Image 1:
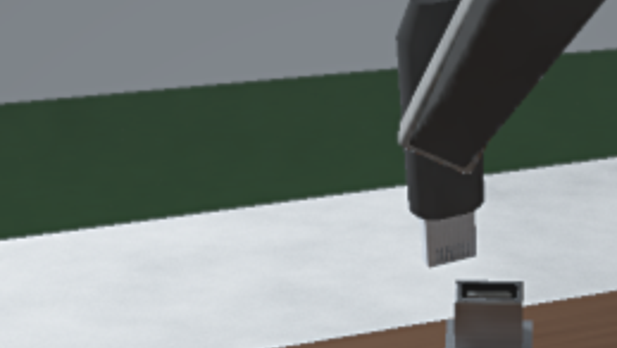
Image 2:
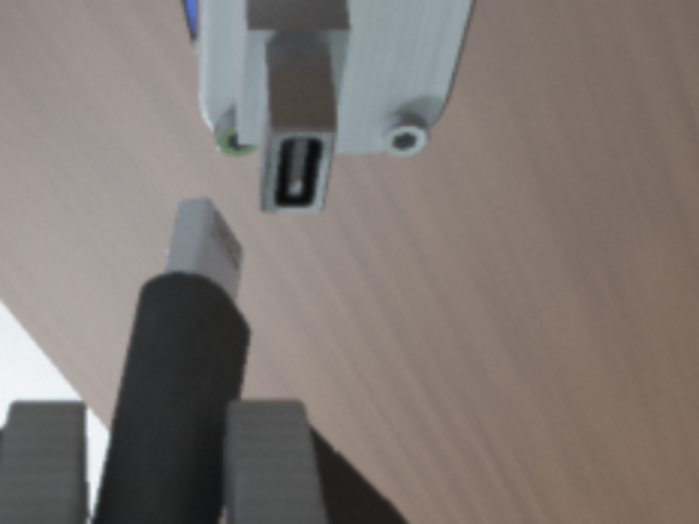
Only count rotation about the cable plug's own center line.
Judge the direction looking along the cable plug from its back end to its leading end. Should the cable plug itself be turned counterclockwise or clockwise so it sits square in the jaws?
Clockwise
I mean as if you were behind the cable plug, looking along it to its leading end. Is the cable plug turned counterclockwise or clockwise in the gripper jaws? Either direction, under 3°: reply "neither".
Counterclockwise
